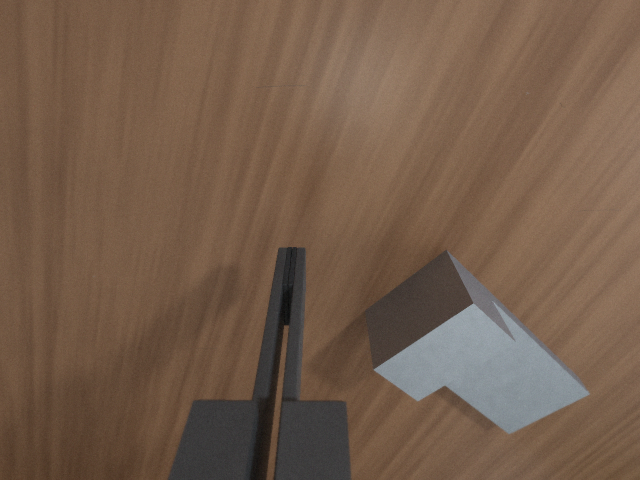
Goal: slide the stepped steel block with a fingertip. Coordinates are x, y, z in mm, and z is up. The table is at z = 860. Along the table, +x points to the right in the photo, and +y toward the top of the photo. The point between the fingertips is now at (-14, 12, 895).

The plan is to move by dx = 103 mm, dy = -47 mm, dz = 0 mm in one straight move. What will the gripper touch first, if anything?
The stepped steel block
